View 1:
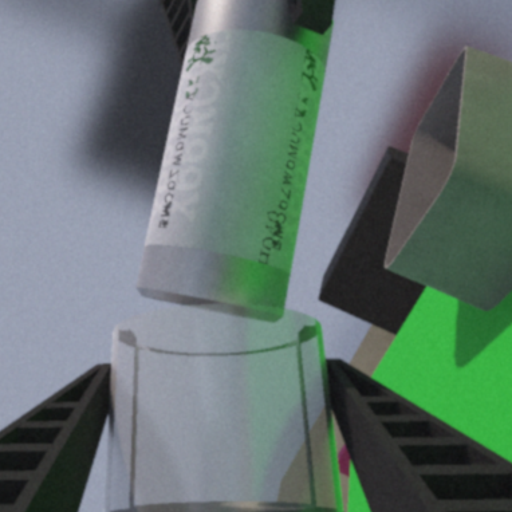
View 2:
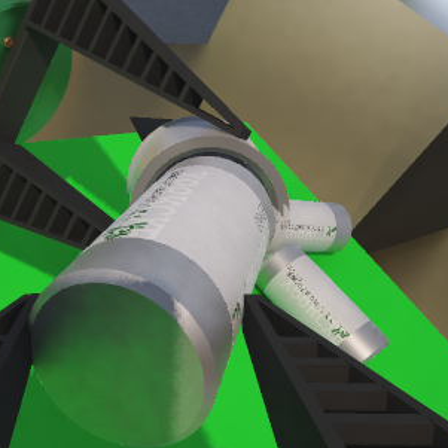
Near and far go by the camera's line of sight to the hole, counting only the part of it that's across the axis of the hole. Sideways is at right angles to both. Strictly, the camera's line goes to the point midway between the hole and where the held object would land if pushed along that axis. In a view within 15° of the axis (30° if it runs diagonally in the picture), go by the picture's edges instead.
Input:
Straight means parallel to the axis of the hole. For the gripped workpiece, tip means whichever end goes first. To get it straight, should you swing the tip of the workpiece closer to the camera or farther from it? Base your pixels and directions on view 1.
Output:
closer

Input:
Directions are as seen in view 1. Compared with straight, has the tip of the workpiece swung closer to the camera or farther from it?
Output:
farther

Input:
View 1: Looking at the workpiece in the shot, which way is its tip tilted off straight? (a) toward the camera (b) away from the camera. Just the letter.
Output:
b

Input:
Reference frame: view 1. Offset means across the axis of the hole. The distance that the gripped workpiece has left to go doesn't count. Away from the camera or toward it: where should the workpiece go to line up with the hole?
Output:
Away from it

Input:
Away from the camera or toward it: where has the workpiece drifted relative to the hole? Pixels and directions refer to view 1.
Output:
Toward it

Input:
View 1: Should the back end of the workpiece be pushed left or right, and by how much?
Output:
Left, 13°

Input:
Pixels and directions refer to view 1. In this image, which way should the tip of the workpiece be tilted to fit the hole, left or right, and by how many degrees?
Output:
Right, 13 degrees

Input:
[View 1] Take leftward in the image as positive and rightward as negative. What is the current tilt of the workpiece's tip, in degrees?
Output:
13°

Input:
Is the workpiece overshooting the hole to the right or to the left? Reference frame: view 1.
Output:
left
